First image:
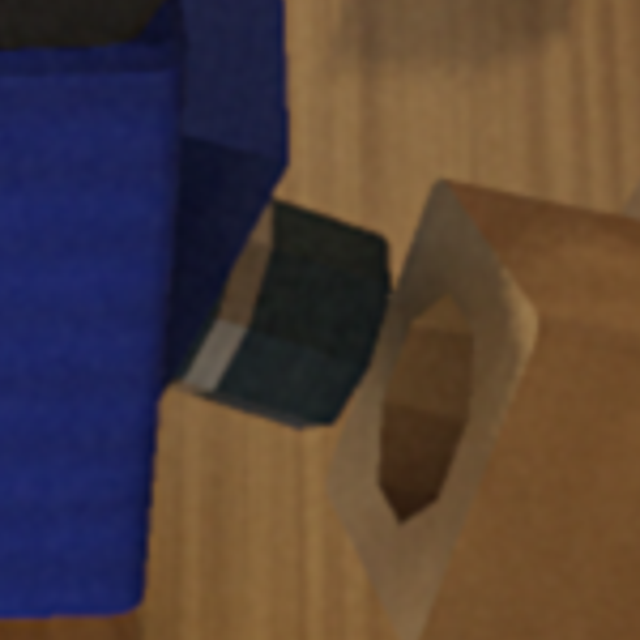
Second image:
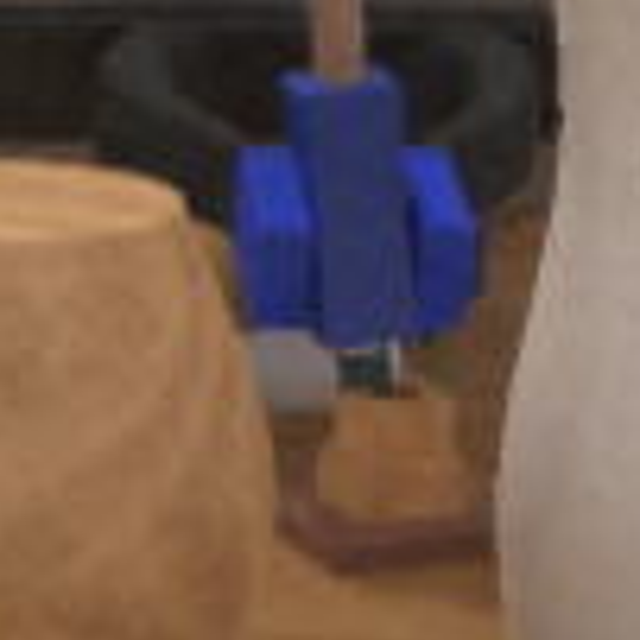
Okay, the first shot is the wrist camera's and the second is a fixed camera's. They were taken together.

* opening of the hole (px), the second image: (395,392)
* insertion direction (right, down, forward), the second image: [-0.04, 1.00, 0.00]
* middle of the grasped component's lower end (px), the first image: (349,336)
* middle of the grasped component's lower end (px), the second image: (365,382)
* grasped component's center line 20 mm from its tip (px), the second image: (353,231)
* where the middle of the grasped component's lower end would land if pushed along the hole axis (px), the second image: (365,394)
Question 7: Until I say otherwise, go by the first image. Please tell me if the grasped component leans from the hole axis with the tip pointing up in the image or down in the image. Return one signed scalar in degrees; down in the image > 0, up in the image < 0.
7
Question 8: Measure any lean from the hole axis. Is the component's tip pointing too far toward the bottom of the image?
Yes
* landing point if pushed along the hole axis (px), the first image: (394,345)
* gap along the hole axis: 1.7 mm
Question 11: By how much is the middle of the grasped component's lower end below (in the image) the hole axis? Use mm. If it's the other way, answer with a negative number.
-2.0
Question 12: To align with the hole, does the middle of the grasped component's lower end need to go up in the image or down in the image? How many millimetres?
2.0 mm down
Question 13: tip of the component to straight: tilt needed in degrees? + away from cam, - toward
+3°
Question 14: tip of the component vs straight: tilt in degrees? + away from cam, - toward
-3°
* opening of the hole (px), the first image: (424,410)
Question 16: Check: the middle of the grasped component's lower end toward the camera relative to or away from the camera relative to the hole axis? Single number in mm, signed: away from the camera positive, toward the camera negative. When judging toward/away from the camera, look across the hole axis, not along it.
3.9
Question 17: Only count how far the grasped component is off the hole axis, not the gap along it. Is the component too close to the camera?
No.
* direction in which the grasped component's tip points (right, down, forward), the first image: [0.94, 0.28, 0.19]
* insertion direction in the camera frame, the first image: [0.96, 0.15, 0.23]
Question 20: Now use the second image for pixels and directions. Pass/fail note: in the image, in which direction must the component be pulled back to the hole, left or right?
Right
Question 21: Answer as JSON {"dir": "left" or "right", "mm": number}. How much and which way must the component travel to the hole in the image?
{"dir": "right", "mm": 4.0}
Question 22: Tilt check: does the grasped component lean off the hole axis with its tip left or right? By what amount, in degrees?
7 degrees right
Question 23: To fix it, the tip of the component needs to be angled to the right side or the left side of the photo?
It needs to be angled to the left side.
